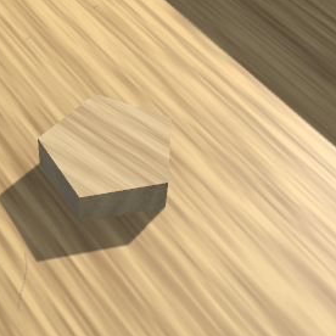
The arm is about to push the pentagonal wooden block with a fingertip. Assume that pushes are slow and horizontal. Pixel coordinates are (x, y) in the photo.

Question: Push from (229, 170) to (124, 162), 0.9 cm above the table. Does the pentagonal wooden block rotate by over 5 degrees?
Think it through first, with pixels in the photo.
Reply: In the photo, it goes mostly left.
The center of mass is at (110, 156).
The push's line passes through the center of mass.
Pushing left, through the center of mass, slides it with almost no turn.
Answer: No
